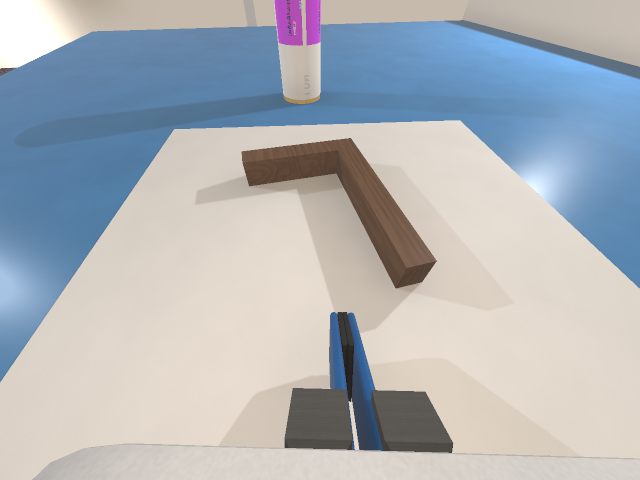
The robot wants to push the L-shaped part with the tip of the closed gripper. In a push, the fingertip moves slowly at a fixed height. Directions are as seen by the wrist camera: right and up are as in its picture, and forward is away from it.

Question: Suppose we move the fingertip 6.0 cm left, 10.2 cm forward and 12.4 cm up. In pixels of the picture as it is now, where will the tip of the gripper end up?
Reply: (265, 153)

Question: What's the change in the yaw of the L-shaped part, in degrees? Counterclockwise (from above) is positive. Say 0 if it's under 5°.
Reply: -19
